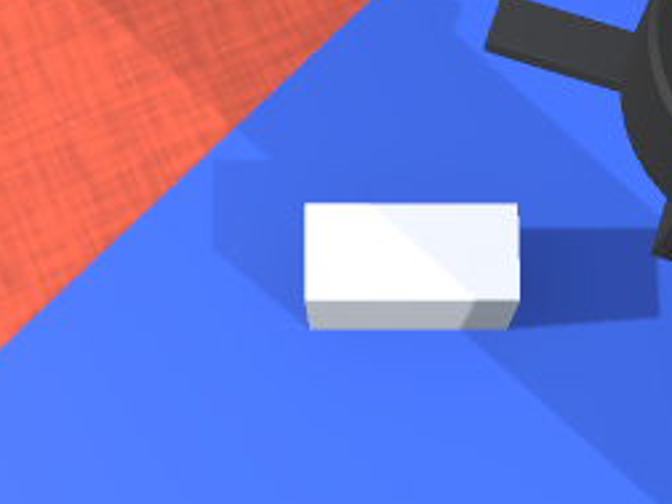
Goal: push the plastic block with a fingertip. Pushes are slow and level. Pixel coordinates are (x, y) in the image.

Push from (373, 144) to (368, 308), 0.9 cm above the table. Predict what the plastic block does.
It slides, and turns counterclockwise by about 50° (seen from above).

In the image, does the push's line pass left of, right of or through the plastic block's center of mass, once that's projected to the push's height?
Left of it

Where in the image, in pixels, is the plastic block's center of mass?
(409, 269)

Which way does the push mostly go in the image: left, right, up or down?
down
